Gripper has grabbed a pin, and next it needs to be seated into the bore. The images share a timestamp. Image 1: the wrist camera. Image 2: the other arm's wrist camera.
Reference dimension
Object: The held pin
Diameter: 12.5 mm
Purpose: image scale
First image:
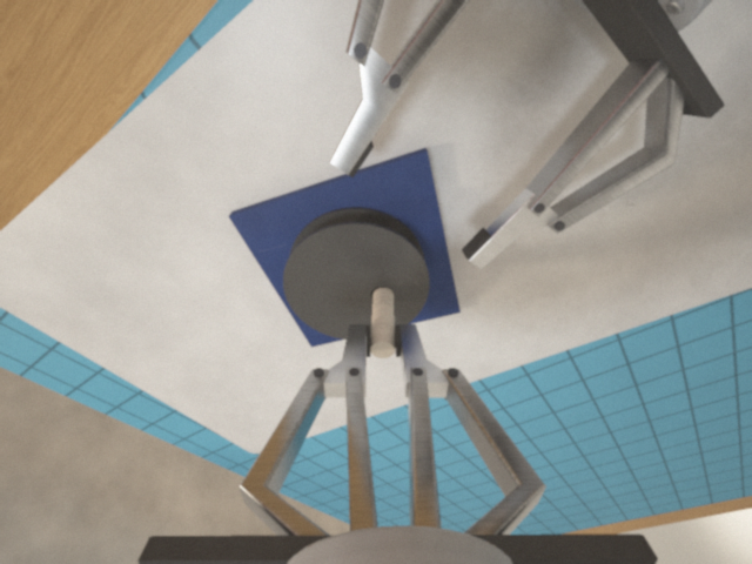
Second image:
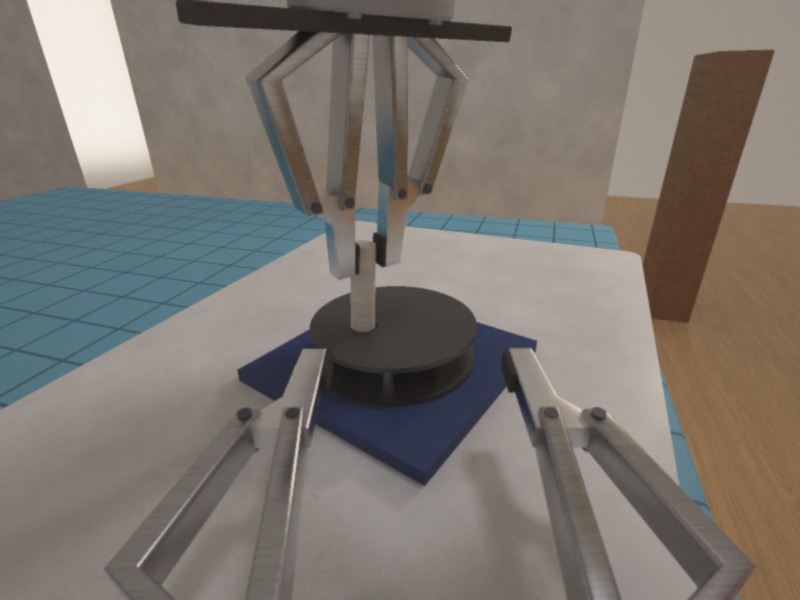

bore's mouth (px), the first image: (381, 294)
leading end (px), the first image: (383, 295)
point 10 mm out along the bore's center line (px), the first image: (381, 305)
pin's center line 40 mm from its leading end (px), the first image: (382, 343)
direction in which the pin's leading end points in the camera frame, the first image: [0.04, -0.61, 0.79]
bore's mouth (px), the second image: (365, 325)
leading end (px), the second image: (363, 325)
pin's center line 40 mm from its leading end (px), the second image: (362, 253)
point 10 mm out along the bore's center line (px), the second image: (364, 309)
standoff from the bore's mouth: 0.5 mm
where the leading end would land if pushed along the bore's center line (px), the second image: (363, 326)
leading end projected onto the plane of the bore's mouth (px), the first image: (383, 295)
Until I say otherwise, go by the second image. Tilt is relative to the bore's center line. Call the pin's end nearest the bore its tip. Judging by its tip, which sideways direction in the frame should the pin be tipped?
Right
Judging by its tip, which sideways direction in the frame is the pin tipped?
Left
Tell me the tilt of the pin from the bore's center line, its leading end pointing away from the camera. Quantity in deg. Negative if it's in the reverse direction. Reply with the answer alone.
-1
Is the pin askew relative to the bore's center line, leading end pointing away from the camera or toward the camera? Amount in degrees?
toward, 1°
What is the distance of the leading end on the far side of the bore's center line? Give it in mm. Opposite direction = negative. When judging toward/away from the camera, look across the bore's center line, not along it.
-0.5
